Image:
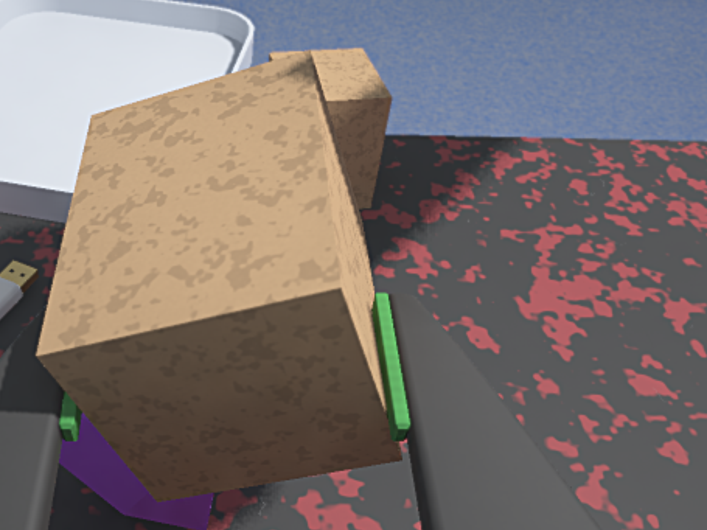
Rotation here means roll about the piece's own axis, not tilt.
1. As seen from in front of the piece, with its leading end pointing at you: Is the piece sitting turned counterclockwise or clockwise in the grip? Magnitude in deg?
Clockwise, 19°

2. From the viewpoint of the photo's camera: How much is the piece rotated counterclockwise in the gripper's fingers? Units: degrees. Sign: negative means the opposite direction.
19

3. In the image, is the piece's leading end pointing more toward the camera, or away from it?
Away

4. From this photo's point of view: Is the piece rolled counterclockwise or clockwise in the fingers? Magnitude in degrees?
Counterclockwise, 19°

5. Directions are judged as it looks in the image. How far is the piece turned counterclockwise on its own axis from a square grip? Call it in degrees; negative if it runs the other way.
19
